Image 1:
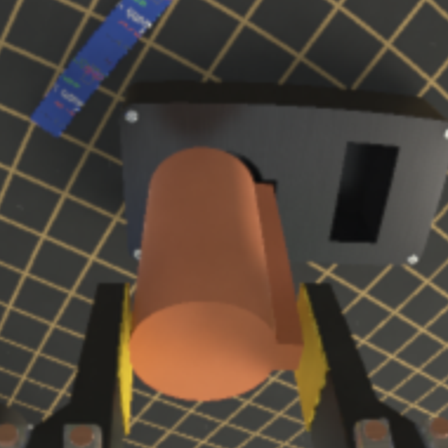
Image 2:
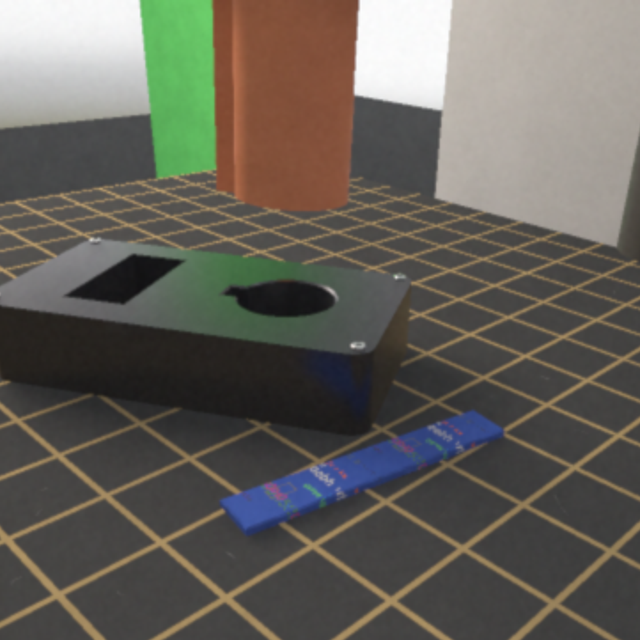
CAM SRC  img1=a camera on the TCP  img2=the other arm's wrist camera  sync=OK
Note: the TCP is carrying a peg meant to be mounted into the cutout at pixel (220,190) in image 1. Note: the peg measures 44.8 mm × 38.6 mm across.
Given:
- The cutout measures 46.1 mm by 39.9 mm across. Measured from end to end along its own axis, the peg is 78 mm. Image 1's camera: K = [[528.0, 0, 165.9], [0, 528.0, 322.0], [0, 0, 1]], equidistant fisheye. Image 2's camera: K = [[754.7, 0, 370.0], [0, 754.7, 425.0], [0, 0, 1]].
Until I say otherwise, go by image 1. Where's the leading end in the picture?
[201, 194]

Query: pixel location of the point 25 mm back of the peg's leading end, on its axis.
[202, 233]

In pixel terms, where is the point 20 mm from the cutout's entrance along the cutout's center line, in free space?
[223, 212]

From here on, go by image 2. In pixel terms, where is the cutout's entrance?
[286, 297]

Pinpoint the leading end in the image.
[291, 197]

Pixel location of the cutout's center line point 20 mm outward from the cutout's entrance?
[285, 249]

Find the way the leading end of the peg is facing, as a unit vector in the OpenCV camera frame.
[-0.08, 0.87, 0.49]

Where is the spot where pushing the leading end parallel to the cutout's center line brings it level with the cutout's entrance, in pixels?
[293, 323]

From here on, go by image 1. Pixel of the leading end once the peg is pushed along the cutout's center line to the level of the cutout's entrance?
[197, 142]

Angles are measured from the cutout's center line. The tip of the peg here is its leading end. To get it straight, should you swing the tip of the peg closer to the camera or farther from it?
farther

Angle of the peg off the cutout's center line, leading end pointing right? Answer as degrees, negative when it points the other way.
2

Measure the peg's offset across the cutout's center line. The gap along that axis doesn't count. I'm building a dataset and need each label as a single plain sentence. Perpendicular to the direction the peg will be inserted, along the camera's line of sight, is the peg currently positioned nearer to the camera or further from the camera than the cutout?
It is positioned nearer to the camera.
